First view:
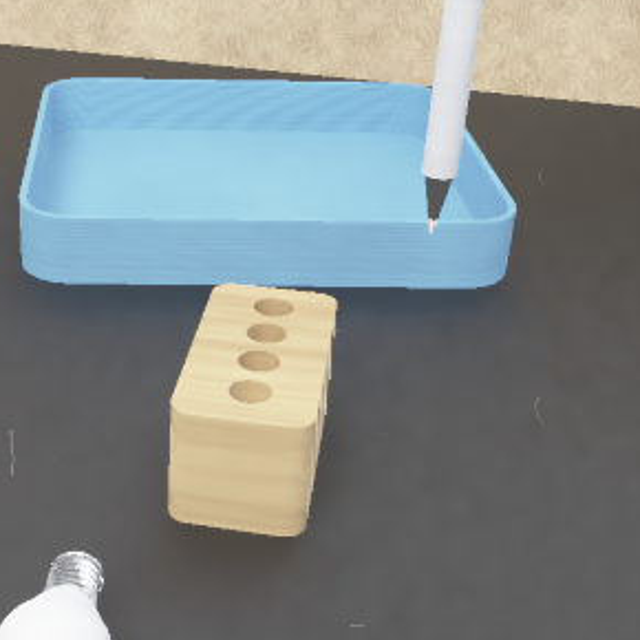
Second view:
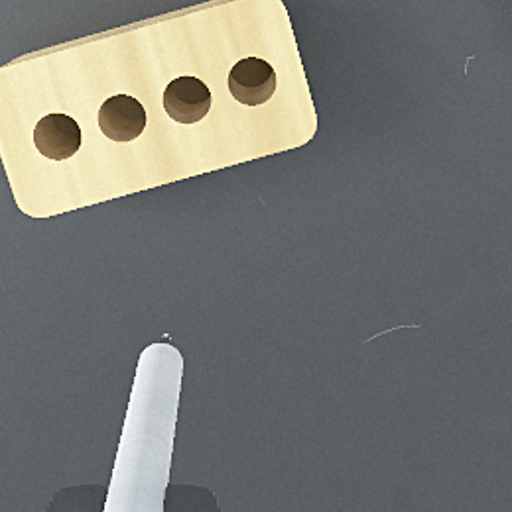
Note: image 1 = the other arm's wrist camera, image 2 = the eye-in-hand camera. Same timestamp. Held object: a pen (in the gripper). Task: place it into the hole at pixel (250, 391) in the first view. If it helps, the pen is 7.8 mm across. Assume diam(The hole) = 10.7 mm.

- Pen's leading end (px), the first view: [431, 232]
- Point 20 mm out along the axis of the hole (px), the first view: [255, 318]
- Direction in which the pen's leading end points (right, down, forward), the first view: [-0.02, 0.87, 0.50]
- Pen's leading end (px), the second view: [166, 335]
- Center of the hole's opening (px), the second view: [57, 136]
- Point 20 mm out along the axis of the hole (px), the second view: [41, 154]
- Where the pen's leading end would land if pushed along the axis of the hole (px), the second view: [177, 275]
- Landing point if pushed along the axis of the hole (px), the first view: [410, 376]

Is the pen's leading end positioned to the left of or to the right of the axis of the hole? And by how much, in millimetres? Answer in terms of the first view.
Right, 38.0 mm

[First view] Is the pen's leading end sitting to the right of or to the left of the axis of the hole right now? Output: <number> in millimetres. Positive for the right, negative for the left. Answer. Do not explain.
38.0

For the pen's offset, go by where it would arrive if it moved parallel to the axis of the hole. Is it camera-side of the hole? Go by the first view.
No.

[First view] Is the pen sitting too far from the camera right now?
Yes
